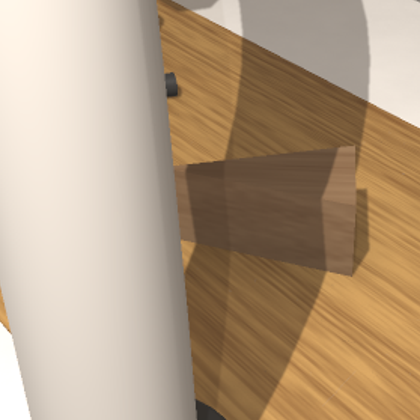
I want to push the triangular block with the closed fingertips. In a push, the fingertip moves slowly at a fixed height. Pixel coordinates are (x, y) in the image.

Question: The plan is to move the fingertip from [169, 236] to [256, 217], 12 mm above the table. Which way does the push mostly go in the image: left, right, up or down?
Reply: right

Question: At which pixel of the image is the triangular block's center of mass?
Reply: [290, 207]

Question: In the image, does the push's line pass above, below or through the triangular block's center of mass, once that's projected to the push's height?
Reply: Above it

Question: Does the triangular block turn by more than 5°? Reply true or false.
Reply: true
